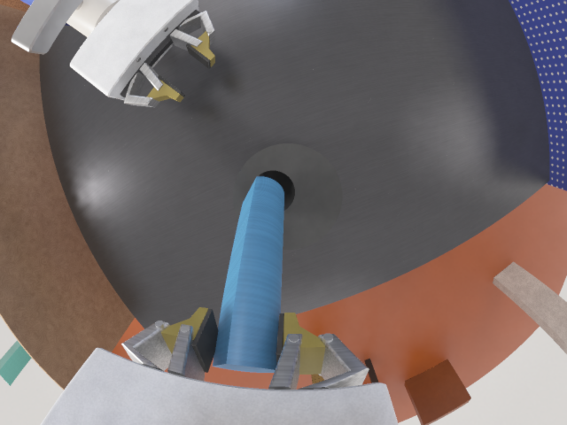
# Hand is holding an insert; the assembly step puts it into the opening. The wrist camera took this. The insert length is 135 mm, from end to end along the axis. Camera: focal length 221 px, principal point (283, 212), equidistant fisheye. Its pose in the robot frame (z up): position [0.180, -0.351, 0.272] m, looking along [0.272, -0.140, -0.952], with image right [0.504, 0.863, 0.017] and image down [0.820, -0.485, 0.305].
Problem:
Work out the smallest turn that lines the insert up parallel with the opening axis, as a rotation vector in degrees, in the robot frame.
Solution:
[-15, -22, 0]

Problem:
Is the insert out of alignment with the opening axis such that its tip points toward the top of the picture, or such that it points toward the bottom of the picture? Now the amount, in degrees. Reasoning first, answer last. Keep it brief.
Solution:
Tip at (261, 195)
50 mm back along its center line: (254, 241)
If it were straight, that would be at (255, 213)
The difference has a component of 31.0 px toward the bottom of the picture
At about 1.39 px/mm, that's 31.0 / 1.39 = 22.3 mm
Its tail end leans asin(22.3 / 50) = 26° that way, so its tip points toward the top of the picture
Answer: Up, 26 degrees

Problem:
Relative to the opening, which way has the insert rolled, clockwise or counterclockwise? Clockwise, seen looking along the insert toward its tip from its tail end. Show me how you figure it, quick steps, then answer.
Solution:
Across its tip, its midline runs from (244, 188) to (277, 201)
Matched to the opening, that would run from (243, 195) to (279, 195)
So it's rolled about 30° clockwise
Answer: Clockwise

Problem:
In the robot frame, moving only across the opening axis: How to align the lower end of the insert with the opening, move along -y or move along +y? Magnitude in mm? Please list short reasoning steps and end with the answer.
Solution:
Move right ≈ 9.6 mm, along [0.50, 0.86, 0.00]
Move toward the bottom of the picture ≈ -0.3 mm, along [0.86, -0.50, 0.00]
y: 9.6 × 0.86 + -0.3 × -0.5 = 8.4 mm
Answer: +y, 8.4 mm

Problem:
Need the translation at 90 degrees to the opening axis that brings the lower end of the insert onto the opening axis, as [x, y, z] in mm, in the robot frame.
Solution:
[4.6, 8.4, 0.0]

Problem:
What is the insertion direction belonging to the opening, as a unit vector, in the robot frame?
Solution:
[0.00, 0.00, -1.00]
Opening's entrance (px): (272, 192)
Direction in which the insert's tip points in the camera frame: [0.02, -0.70, 0.72]

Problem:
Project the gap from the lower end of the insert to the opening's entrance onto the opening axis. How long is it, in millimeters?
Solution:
Hard to tell when looking along the axis: about 1 to 22 mm. A look from the side would help.
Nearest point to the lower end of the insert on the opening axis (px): (272, 194)
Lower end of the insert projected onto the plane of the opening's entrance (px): (262, 192)
